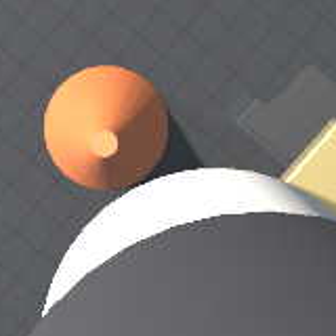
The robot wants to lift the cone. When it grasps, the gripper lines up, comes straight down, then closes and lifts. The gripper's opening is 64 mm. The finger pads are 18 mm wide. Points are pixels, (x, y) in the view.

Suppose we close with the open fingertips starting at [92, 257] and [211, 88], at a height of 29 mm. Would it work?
No.
